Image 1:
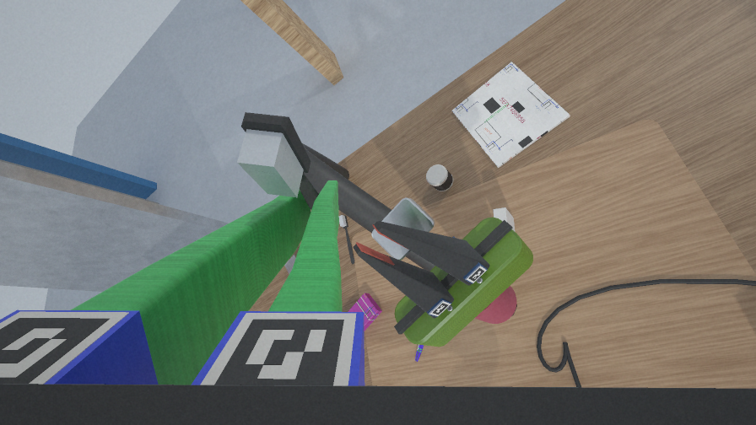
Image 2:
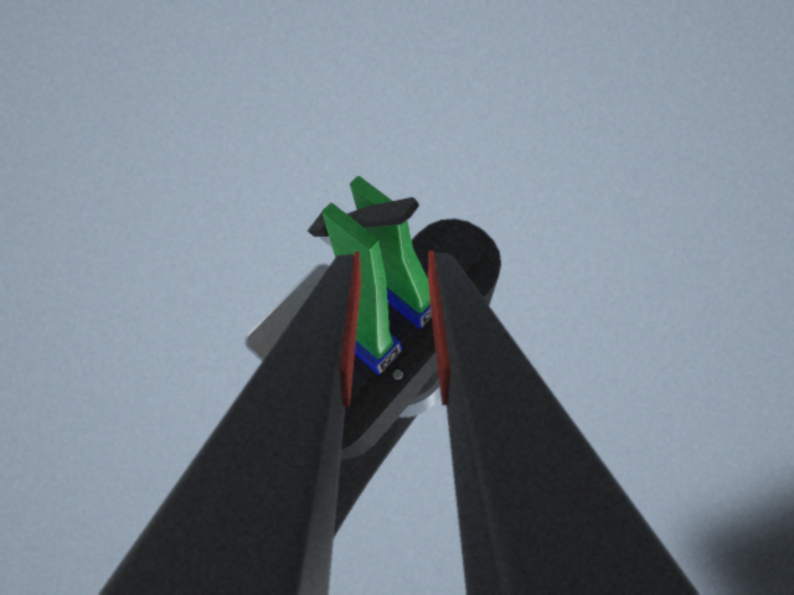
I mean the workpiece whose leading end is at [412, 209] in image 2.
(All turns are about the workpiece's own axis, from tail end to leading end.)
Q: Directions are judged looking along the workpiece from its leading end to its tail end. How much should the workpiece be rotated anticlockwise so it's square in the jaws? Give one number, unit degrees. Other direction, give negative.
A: -8

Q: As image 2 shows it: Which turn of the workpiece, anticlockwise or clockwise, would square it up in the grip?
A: clockwise

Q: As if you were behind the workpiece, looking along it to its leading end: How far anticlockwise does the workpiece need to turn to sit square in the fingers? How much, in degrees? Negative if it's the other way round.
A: 8
